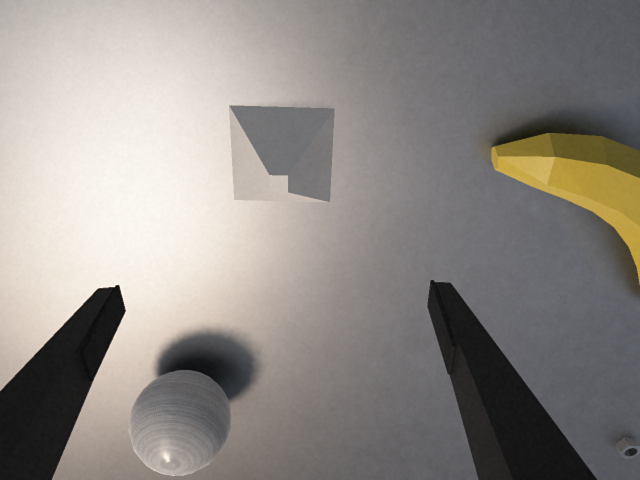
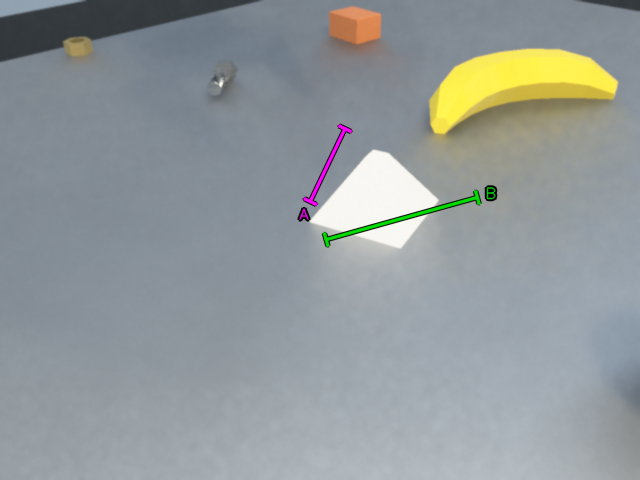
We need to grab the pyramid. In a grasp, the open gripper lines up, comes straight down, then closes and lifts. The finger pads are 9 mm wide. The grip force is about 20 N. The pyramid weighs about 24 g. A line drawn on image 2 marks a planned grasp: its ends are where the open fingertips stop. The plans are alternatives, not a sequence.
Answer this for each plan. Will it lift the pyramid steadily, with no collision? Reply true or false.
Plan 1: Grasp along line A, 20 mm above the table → false
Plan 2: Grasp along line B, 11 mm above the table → false
